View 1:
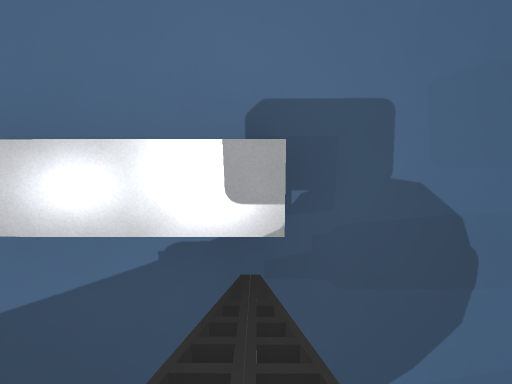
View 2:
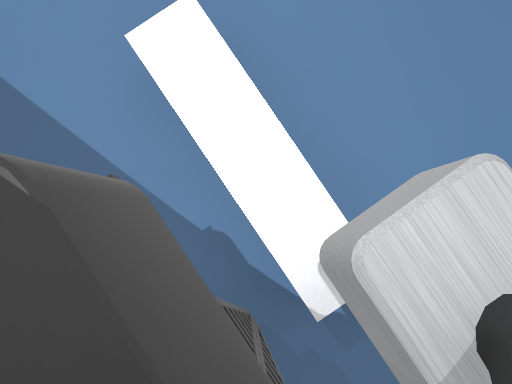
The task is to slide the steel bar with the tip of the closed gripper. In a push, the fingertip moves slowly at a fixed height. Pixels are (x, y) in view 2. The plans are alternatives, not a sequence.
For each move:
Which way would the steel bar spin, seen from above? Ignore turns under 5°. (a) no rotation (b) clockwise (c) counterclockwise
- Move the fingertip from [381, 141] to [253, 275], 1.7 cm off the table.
b
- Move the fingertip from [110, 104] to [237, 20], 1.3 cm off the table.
b
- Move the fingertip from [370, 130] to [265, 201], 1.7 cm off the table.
b
